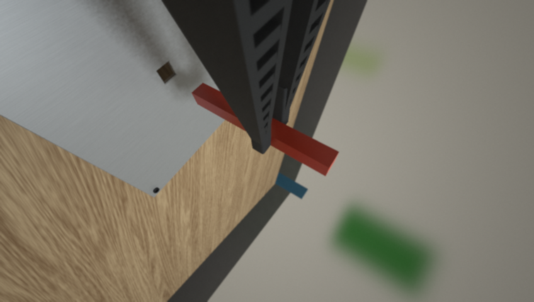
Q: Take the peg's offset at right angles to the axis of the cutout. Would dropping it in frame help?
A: No
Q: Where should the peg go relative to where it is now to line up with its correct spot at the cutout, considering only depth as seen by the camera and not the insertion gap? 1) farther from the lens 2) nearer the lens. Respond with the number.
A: 2
